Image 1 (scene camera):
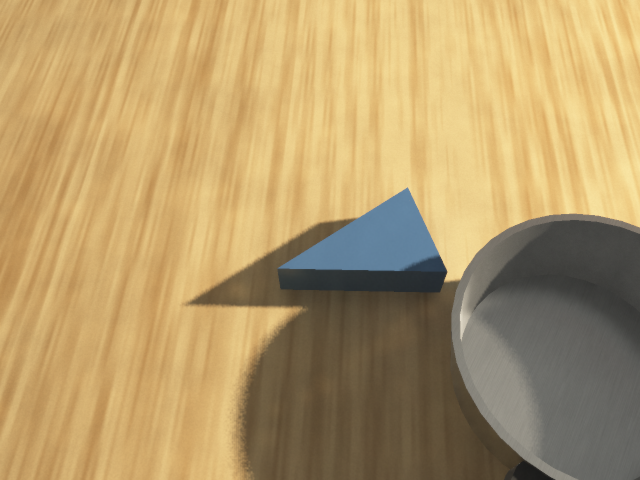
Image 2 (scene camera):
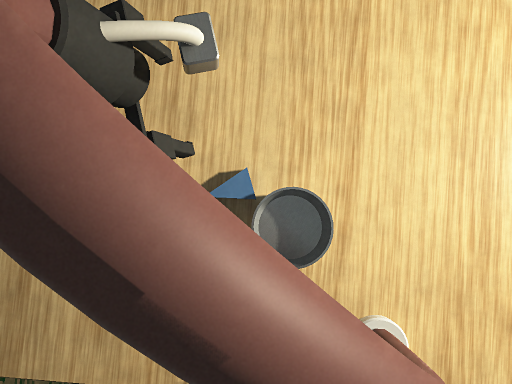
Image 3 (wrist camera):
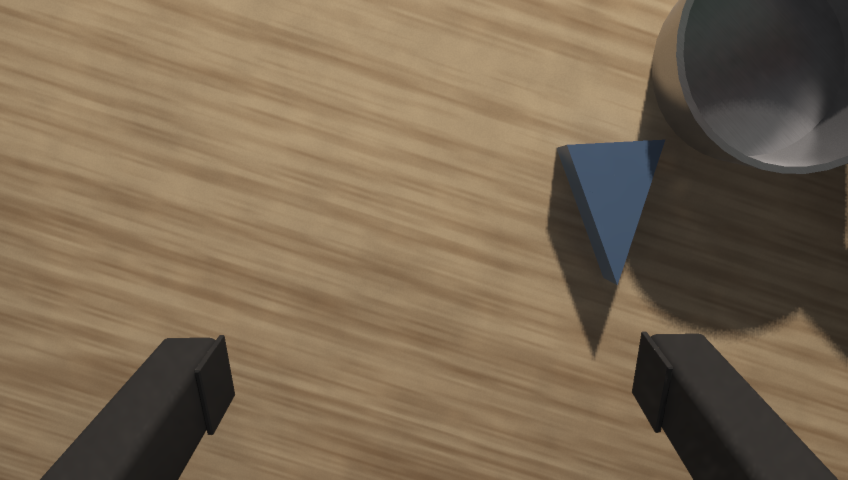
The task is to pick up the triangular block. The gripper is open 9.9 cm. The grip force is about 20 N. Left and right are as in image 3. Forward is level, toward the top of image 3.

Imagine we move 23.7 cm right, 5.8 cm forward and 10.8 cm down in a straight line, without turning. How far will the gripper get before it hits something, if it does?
All the way
